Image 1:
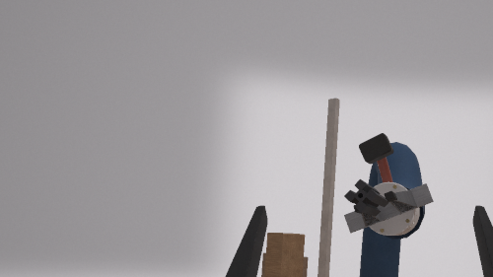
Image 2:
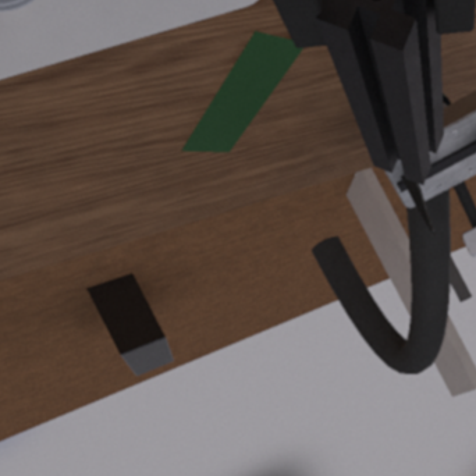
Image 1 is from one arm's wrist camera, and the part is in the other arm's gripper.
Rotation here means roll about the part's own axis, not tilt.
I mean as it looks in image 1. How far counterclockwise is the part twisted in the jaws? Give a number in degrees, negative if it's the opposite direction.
26
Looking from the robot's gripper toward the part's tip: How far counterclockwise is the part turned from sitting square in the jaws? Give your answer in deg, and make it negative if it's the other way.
-26
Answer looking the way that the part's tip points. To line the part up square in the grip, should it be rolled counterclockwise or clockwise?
Counterclockwise
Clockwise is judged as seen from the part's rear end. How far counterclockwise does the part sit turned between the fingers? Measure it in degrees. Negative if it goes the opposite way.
-26
